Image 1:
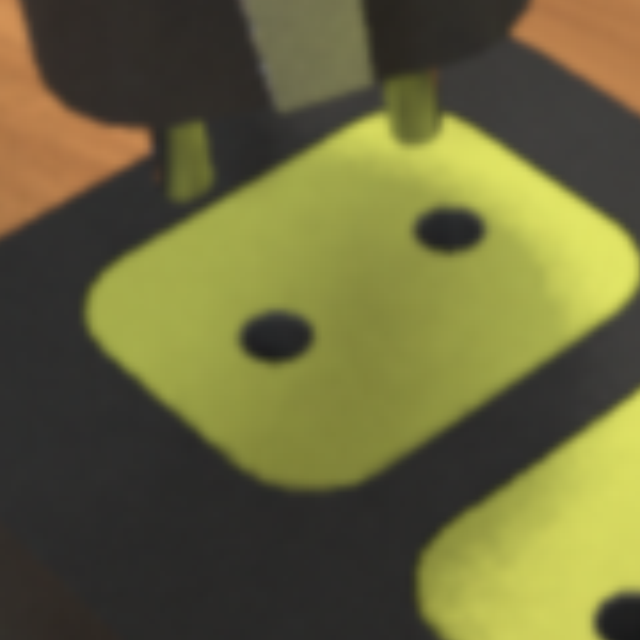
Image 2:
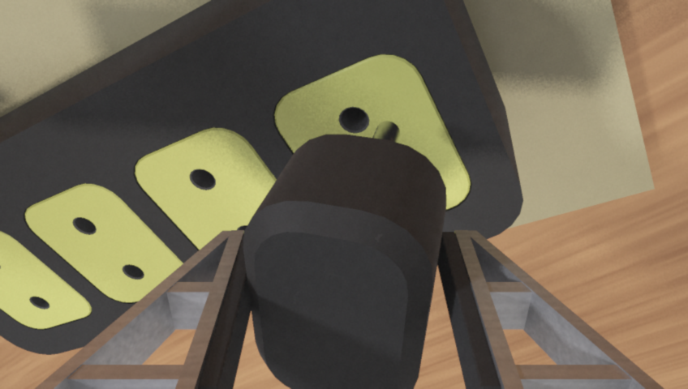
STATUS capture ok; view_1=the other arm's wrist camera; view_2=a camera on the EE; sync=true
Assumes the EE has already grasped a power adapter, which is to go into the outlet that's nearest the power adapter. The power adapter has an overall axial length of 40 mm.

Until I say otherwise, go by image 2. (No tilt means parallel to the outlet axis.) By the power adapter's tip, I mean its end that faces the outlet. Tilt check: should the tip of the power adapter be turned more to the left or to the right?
left

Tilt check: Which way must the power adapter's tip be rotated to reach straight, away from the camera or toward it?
The tip must be rotated 4° toward the camera.

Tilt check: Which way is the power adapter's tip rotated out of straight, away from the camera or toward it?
The tip is rotated 4° away from the camera.

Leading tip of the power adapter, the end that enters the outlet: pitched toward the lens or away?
Away

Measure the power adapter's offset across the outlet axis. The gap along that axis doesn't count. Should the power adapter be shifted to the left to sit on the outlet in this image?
Yes

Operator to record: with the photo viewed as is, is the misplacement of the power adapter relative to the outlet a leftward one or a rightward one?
Rightward

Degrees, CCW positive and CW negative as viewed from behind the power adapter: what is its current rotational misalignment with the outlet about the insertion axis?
-28°

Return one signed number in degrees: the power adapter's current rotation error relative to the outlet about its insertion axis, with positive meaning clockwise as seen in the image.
28

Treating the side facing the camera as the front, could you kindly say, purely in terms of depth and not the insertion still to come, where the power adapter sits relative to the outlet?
In front of it

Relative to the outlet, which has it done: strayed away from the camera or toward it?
toward

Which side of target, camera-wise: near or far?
Near.
